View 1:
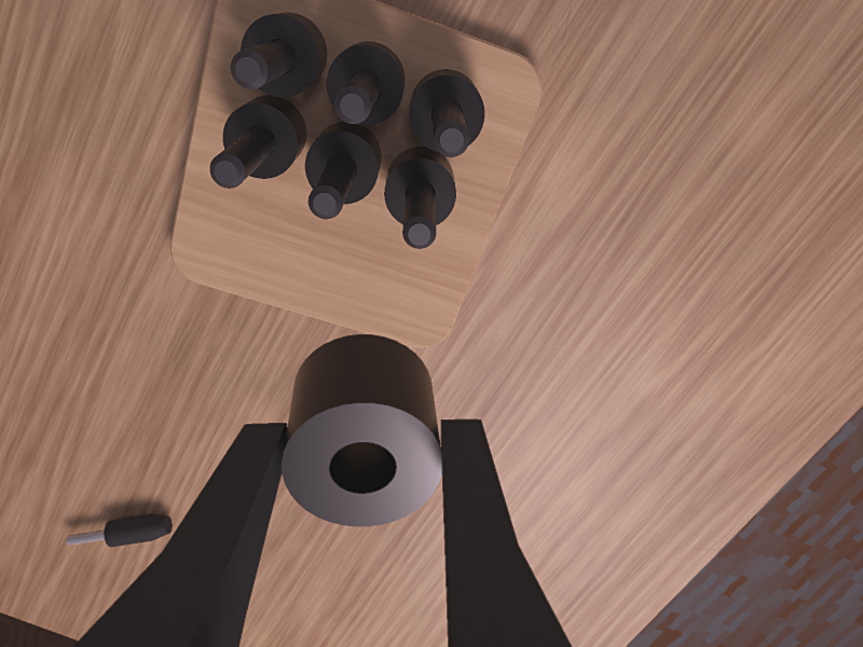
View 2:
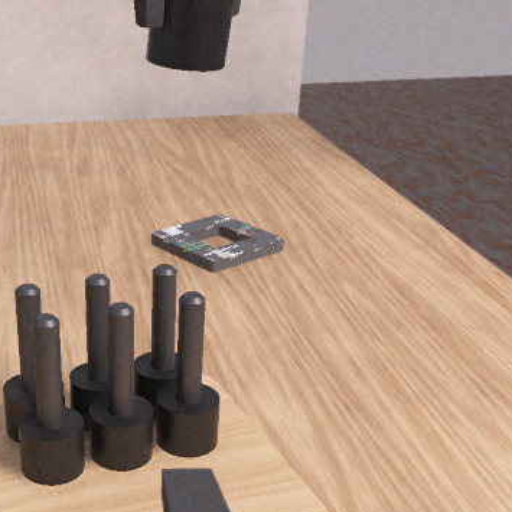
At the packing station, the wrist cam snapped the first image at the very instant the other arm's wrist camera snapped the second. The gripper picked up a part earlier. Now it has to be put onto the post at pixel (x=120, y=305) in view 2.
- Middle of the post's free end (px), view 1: [324, 204]
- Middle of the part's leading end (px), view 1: [363, 392]
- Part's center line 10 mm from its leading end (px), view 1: [363, 433]
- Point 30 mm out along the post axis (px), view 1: [305, 244]
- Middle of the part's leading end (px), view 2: [184, 63]
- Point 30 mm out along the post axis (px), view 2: [120, 211]
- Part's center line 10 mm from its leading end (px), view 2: [190, 23]
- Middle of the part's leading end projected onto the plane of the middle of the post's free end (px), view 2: [177, 304]
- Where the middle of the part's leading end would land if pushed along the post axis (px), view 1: [386, 243]
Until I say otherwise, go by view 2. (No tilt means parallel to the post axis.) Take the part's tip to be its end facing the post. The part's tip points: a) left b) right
a
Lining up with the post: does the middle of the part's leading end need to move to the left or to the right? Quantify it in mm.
17.4 mm left
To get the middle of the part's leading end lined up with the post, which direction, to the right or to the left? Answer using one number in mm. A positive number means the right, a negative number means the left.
-17.4
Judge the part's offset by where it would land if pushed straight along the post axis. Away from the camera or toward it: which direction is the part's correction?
Toward the camera.
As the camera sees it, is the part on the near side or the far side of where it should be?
the far side
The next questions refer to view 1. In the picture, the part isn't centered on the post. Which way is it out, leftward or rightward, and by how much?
Rightward, 16.8 mm
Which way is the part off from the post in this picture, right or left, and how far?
Right, 16.8 mm
